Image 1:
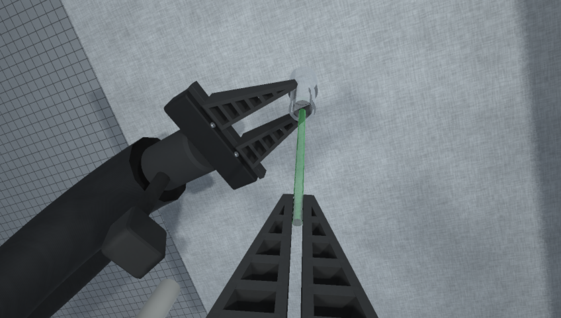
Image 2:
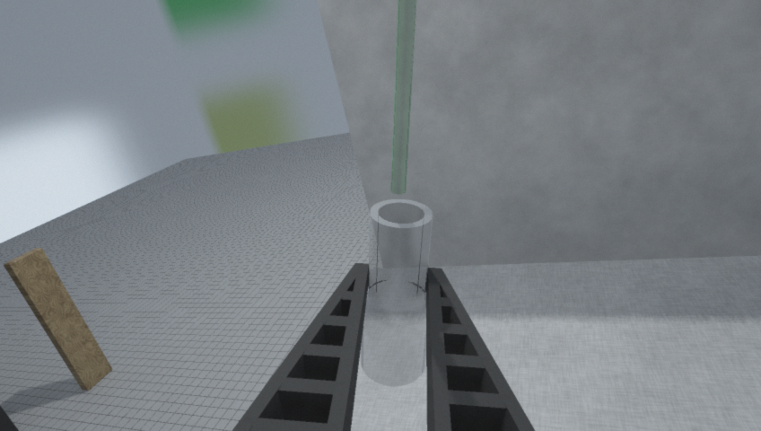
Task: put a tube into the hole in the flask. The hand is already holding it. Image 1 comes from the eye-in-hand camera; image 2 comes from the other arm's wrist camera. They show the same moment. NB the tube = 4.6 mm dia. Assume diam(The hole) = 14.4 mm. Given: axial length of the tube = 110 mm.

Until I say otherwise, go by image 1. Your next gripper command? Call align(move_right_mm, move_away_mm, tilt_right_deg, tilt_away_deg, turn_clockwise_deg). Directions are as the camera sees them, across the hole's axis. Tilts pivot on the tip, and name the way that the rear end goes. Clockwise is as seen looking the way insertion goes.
align(-0.1, 1.5, 0, 0, 0)
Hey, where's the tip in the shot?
(302, 111)
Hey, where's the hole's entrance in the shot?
(302, 109)
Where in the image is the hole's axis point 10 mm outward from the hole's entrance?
(302, 115)
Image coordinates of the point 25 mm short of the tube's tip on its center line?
(301, 127)
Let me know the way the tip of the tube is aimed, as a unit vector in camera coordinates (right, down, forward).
[0.08, -0.55, 0.83]
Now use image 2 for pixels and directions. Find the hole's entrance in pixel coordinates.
(401, 212)
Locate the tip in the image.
(398, 191)
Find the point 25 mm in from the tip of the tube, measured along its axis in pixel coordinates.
(402, 109)
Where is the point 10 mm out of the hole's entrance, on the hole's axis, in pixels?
(402, 182)
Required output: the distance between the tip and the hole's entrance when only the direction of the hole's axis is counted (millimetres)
6.8 mm
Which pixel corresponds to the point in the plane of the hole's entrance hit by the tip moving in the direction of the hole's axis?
(397, 211)
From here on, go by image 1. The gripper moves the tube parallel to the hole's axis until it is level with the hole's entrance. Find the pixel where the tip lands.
(302, 107)
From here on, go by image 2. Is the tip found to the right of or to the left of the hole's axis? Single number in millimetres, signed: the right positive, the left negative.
-1.3
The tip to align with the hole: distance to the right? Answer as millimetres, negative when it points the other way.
+1.3
